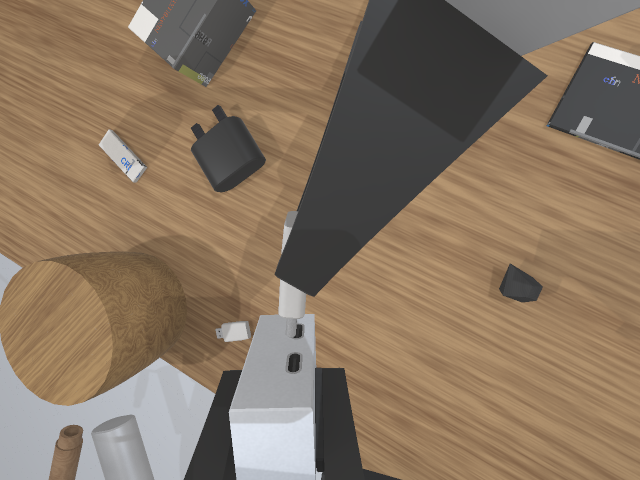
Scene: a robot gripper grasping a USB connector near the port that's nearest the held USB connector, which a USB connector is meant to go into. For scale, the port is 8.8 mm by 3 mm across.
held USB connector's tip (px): [291, 328]
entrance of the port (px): [294, 362]
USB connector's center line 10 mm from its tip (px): [293, 293]
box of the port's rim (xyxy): [287, 353, 300, 372]
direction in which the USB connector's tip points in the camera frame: [-0.08, 0.94, 0.34]
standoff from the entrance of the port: 1.2 cm
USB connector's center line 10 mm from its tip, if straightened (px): [289, 291]
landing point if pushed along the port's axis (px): [293, 370]
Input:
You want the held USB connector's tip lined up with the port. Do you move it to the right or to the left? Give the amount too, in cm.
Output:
0.0 cm
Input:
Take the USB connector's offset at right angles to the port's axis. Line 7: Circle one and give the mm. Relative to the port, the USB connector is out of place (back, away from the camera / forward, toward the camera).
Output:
Forward, toward the camera, 4 mm
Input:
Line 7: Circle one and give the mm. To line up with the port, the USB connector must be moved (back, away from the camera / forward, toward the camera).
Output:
Back, away from the camera, 4 mm
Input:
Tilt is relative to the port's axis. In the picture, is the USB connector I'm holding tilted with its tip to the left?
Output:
Yes
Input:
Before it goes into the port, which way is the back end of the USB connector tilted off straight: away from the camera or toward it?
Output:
The back end is tilted 4° toward the camera.
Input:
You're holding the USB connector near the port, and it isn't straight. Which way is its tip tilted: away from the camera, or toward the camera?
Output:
away
